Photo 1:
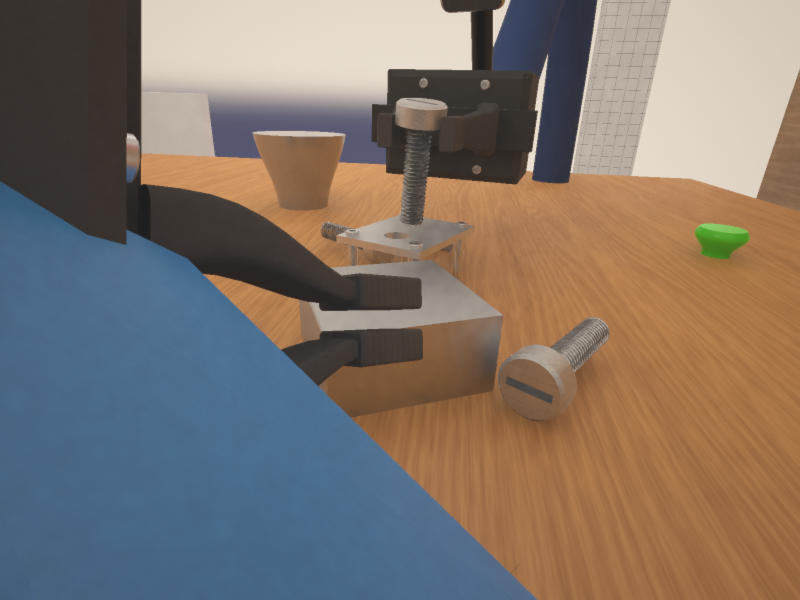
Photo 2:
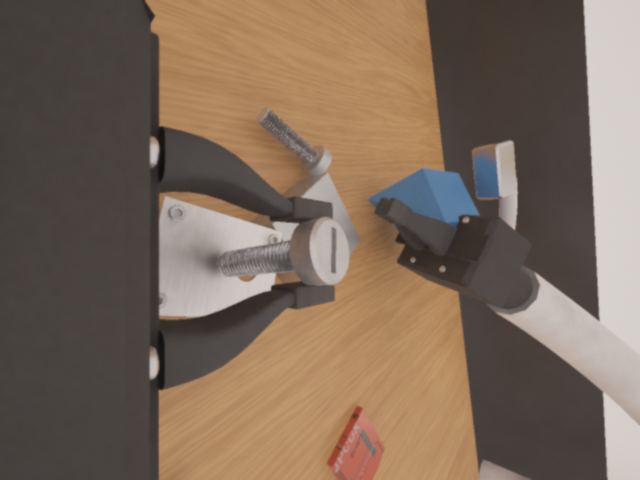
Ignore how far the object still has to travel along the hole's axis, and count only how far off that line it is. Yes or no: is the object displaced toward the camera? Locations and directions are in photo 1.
No
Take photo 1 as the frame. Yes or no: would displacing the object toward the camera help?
Yes
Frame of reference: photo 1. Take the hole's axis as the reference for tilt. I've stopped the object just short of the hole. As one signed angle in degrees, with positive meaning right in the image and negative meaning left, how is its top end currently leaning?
2.6°
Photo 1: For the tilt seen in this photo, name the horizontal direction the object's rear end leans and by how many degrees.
Right, 2.6°
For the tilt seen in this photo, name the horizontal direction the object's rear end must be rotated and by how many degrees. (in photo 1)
Left, 2.6°
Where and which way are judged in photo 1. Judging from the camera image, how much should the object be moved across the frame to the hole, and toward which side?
7 mm toward the left
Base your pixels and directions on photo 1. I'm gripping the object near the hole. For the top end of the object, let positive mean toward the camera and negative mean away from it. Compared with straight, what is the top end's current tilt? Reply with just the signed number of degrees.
9.5
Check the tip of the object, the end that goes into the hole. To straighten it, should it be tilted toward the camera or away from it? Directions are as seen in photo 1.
Toward the camera
